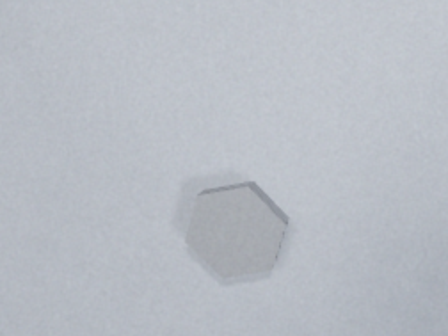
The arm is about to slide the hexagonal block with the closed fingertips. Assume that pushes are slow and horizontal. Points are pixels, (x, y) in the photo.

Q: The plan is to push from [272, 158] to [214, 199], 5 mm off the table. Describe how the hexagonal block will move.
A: It slides, and turns counterclockwise by about 45° (seen from above).
